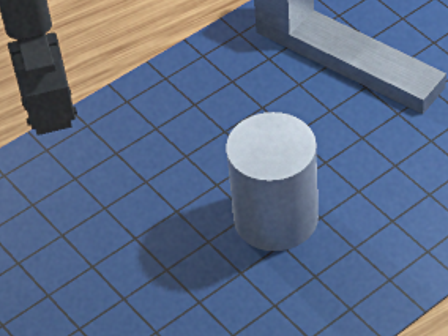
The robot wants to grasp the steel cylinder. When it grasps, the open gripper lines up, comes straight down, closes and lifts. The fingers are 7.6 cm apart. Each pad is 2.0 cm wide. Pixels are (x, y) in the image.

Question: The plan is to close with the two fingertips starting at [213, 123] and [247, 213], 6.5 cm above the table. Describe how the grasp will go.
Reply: It slips out as the fingers close.
